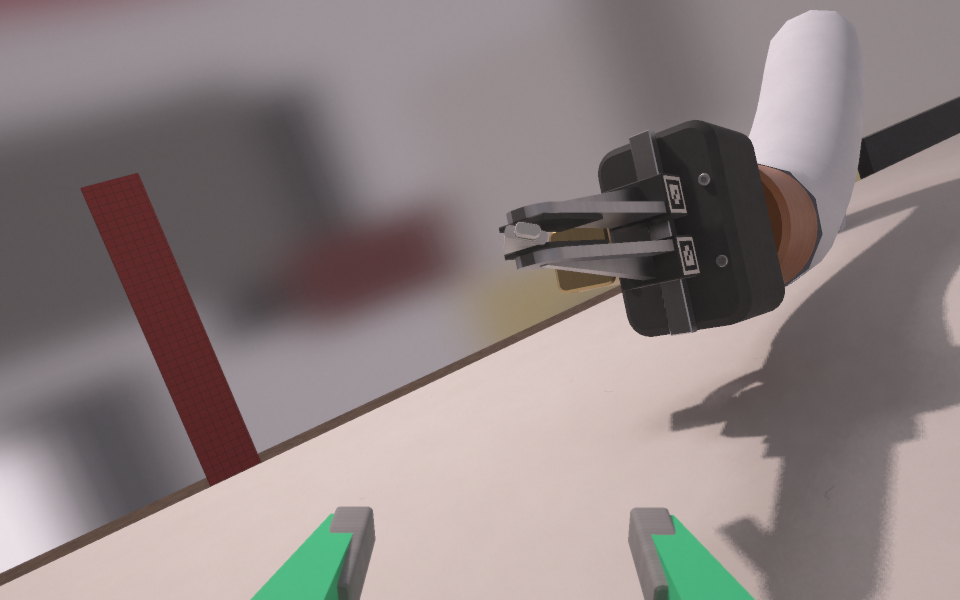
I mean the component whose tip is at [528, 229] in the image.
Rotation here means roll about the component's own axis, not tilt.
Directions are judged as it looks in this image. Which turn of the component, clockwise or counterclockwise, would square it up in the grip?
Counterclockwise

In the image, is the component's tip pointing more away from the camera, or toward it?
Toward

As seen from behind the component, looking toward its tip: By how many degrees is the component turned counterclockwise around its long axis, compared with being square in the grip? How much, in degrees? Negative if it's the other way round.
21
